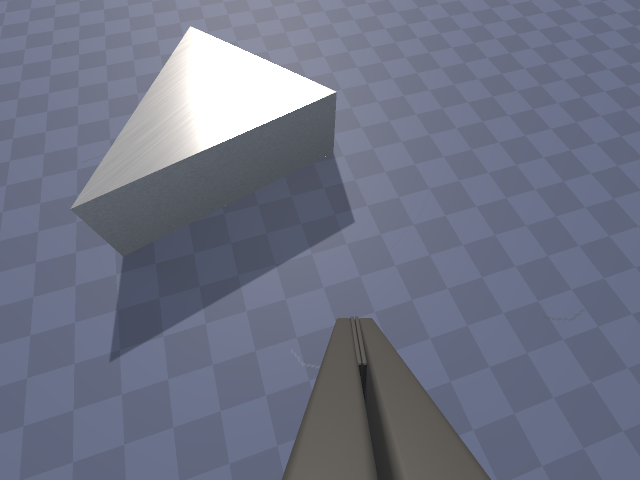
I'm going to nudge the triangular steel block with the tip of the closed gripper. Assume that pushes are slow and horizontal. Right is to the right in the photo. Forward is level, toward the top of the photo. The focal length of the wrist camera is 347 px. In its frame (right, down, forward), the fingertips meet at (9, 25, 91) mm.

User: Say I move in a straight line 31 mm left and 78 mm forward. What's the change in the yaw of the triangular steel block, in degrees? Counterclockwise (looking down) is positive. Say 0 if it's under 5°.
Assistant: 27

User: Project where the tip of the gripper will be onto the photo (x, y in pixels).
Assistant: (261, 121)

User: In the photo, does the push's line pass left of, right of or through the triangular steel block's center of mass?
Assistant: Right of it
